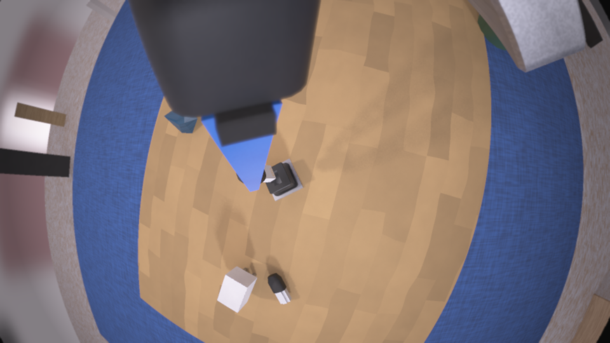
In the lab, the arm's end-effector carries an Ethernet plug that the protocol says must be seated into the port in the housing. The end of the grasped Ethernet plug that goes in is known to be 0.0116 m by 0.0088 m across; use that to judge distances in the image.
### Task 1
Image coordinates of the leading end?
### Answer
[270, 173]
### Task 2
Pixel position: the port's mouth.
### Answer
[275, 178]
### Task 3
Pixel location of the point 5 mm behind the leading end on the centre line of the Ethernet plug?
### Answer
[266, 173]
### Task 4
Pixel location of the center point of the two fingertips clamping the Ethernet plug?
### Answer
[250, 175]
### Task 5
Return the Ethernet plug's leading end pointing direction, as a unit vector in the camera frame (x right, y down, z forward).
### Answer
[0.47, 0.02, 0.88]
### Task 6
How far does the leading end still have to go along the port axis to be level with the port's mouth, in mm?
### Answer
Hard to tell at this size: roughly 9 to 30 mm. A closer look would help.
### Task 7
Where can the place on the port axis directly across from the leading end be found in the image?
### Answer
[266, 175]
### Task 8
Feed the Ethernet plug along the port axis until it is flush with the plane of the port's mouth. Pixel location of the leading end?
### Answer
[279, 176]
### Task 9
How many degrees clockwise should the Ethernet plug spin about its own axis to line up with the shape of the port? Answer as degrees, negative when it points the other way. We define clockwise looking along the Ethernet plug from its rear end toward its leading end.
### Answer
0.0
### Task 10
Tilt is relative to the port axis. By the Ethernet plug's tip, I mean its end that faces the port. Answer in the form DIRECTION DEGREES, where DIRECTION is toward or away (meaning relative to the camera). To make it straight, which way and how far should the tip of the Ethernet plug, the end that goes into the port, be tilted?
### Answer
away 13.2
